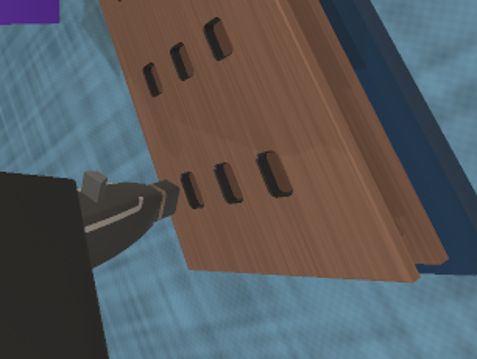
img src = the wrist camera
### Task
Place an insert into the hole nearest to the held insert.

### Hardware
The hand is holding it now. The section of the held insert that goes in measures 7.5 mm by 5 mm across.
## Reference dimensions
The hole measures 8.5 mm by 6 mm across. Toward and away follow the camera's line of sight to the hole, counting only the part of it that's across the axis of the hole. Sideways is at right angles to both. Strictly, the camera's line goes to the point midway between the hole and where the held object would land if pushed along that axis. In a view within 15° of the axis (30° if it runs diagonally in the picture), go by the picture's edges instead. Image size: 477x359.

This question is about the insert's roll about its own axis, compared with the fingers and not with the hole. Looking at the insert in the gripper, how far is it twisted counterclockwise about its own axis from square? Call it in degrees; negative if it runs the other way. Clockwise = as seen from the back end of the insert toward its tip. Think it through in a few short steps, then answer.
Across its tip, its midline runs from [167, 210] to [172, 182]
Square in the fingers, that would run from [163, 206] to [176, 185]
So it's rolled about 20° counterclockwise
=> +20
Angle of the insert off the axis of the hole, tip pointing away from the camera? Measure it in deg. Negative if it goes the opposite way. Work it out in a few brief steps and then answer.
If it were straight, the insert would be seen about 58° from end-on
It's seen about 40° from end-on
Its back end leans 58 - 40 = 18° towards the camera, so its tip points away from the camera
=> +18
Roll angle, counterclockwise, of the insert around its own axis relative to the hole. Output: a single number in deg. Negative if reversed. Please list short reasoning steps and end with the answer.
Across its tip, its midline runs from [167, 210] to [172, 182]
Matched to the hole, that would run from [175, 212] to [165, 181]
So it's rolled about 37° clockwise
=> -37
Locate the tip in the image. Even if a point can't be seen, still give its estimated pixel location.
[170, 196]
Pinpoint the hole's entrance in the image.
[191, 190]
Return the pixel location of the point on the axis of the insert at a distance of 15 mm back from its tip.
[129, 211]
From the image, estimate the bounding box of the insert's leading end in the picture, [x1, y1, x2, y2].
[159, 178, 180, 215]
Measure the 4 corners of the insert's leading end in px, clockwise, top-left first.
[164, 178], [180, 187], [175, 215], [159, 205]
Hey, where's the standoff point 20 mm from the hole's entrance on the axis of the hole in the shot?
[127, 213]
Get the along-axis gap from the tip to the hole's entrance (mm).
8.1
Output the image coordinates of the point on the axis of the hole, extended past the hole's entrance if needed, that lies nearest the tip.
[166, 199]
